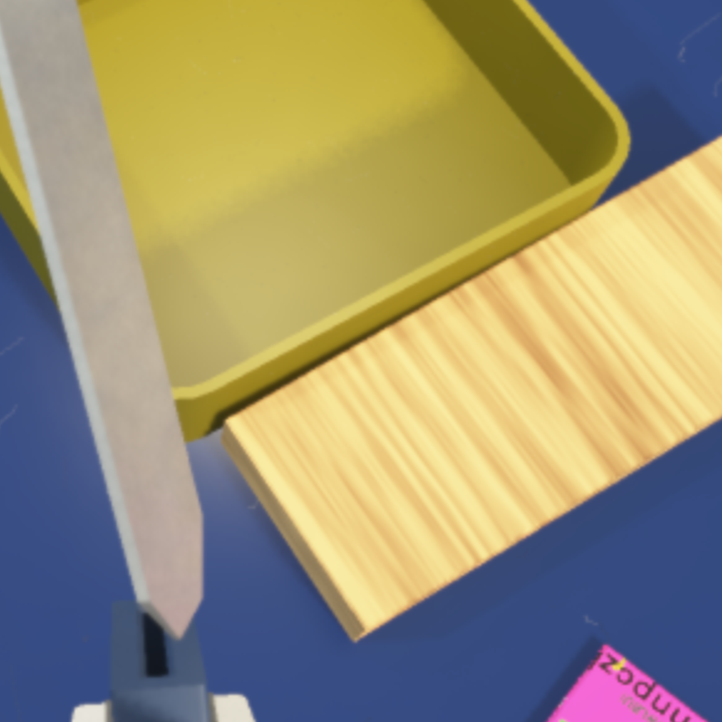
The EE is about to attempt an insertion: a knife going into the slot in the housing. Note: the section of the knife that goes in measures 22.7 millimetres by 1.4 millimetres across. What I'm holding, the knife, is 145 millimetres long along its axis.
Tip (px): [188, 618]
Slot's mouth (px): [154, 638]
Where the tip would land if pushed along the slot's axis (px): [190, 641]

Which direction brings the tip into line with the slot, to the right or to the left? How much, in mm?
Left, 4 mm

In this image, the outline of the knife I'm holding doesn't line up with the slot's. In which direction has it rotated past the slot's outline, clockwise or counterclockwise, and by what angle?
Clockwise, 19.3°.

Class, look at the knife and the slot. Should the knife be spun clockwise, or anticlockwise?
anticlockwise

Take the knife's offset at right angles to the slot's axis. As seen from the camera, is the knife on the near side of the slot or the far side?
near

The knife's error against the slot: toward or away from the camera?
Toward

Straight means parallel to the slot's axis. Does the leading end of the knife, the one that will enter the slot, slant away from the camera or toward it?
away

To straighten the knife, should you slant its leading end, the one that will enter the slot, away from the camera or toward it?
toward

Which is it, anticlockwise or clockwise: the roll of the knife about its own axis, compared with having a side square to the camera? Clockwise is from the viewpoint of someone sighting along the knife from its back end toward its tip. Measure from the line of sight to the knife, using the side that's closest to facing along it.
Clockwise

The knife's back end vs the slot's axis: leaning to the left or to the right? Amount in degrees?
Left, 9.2°

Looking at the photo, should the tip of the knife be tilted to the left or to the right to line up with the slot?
To the left.
